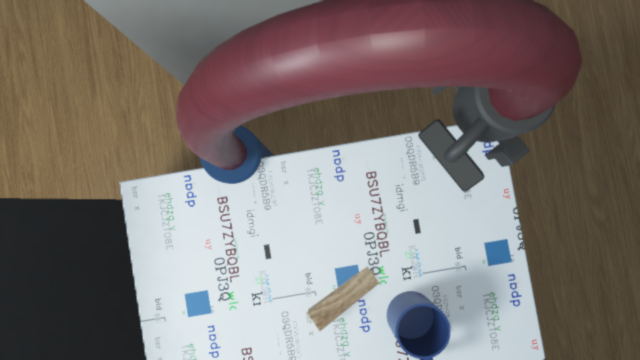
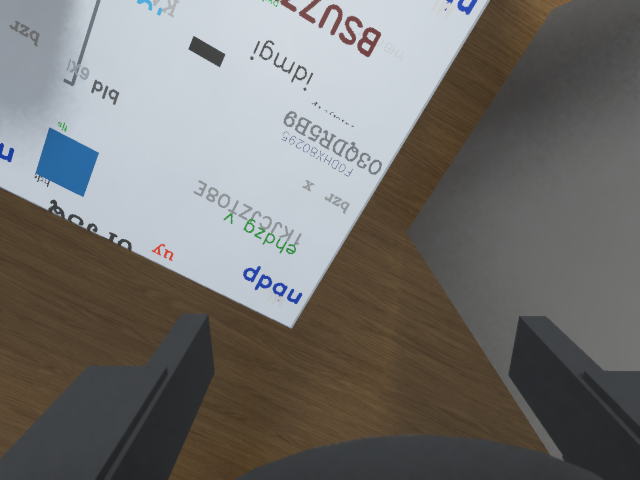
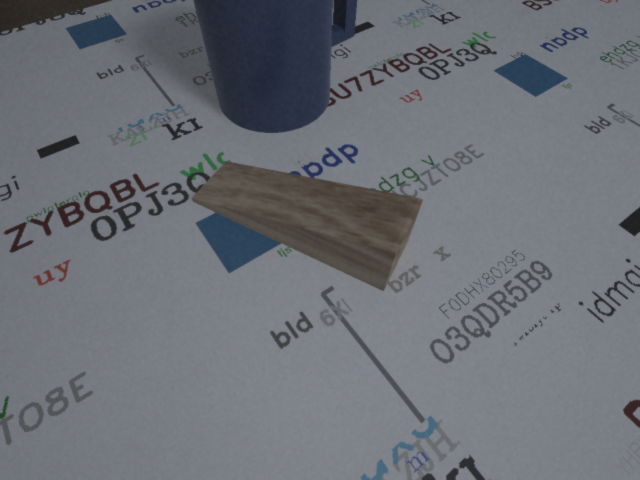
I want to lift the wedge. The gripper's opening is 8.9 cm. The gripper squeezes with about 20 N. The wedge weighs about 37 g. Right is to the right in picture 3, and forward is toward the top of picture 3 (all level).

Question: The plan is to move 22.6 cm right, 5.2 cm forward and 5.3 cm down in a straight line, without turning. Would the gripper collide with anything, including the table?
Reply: No.
